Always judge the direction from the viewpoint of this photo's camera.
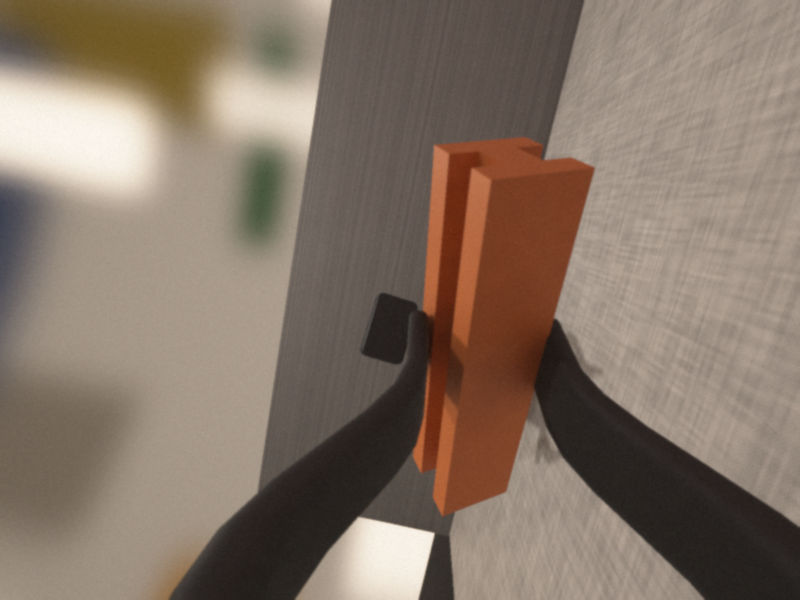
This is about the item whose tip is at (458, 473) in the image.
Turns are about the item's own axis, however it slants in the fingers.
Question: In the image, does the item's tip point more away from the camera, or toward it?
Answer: away
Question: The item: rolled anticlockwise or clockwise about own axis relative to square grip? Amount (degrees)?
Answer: 25° anticlockwise
